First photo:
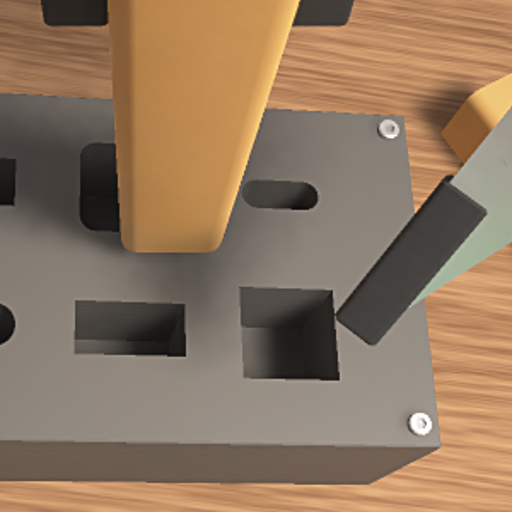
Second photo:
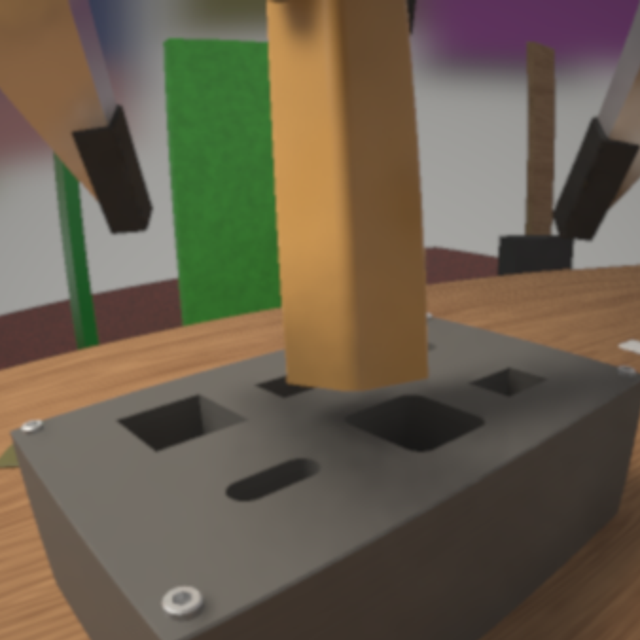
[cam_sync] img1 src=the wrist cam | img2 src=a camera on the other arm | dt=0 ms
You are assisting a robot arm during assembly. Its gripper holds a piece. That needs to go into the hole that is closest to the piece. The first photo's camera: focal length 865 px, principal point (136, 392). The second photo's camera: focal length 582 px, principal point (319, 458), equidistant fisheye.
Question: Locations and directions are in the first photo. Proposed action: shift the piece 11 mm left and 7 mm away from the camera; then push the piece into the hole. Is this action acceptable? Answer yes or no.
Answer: No. Tilt the piece's upper end 4° right and 11° away from the camera, pivoting on its tip. Then make that move, and slide it straight in.
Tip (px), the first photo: (171, 203)
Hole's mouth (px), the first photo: (129, 187)
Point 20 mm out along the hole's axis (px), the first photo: (137, 143)
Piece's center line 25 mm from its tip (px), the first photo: (176, 163)
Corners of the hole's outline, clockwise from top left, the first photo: (80, 141), (177, 146), (179, 234), (79, 230)
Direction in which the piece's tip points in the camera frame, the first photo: [0.00, 0.13, 0.99]
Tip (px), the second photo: (357, 379)
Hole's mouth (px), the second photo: (415, 420)
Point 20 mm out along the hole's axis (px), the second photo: (418, 335)
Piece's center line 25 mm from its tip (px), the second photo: (352, 266)
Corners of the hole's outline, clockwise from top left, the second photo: (336, 419), (411, 391), (492, 421), (421, 456)
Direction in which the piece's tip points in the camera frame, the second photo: [0.05, 0.96, 0.28]
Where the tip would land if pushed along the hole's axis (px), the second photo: (357, 419)
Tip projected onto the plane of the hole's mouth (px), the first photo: (165, 222)
